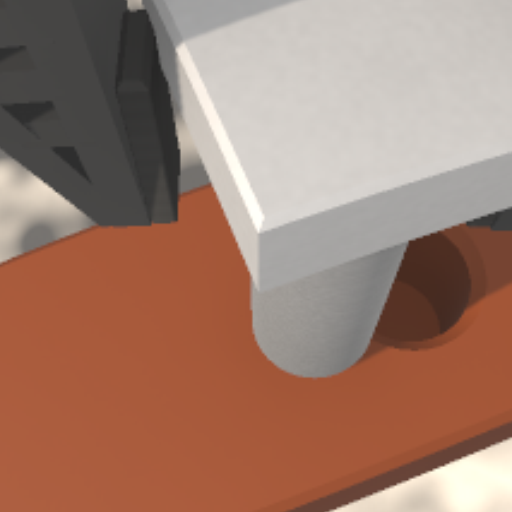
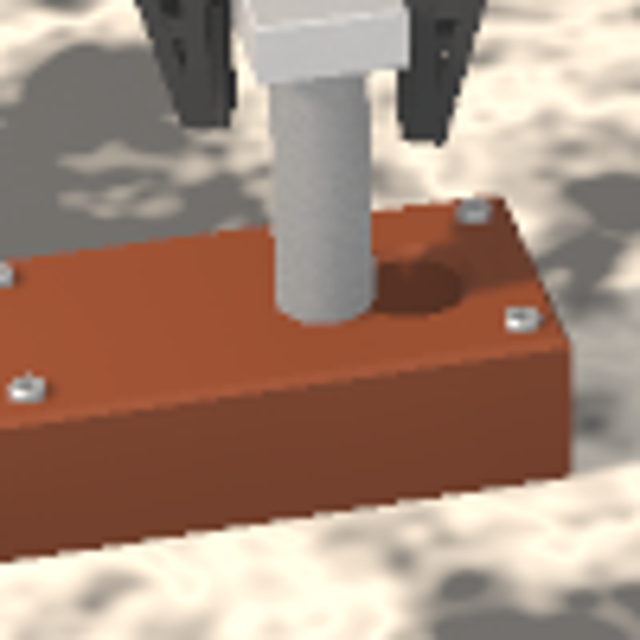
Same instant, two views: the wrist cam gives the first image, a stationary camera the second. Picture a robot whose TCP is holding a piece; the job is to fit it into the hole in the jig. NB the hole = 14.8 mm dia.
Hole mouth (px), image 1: x=408, y=274
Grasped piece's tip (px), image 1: x=313, y=319
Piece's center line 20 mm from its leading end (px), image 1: x=326, y=240
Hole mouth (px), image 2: x=410, y=280
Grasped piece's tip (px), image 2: x=324, y=296
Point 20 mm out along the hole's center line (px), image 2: x=408, y=153
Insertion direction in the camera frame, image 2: [0.00, 0.88, 0.48]
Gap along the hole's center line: 0.1 mm
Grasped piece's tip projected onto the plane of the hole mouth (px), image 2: x=324, y=297
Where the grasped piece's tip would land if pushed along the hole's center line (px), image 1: x=313, y=320
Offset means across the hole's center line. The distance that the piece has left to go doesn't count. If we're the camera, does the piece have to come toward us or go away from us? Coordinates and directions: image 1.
away from us
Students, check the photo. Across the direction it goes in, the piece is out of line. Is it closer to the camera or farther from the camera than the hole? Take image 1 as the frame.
Closer
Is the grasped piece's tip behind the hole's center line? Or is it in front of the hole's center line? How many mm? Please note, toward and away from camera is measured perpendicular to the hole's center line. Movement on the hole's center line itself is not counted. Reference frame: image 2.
3.7 mm in front
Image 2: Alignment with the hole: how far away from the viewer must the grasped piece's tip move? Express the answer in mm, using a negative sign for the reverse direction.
3.7
